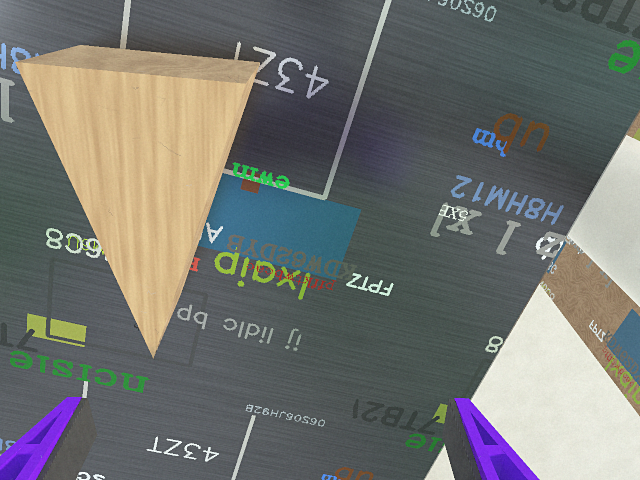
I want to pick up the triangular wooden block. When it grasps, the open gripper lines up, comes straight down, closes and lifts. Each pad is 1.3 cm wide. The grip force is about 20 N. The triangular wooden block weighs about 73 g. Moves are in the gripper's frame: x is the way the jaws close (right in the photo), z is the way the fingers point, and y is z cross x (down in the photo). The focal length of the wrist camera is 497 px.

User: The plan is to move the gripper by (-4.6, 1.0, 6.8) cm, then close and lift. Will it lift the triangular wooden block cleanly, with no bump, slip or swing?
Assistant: Yes.

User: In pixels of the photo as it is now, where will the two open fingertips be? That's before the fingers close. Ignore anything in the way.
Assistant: (46, 297) and (281, 298)

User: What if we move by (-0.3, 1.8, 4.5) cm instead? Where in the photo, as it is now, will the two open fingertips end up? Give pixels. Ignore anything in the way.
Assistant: (145, 353) and (399, 355)

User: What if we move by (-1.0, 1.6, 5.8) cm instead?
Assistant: (136, 325) and (377, 326)
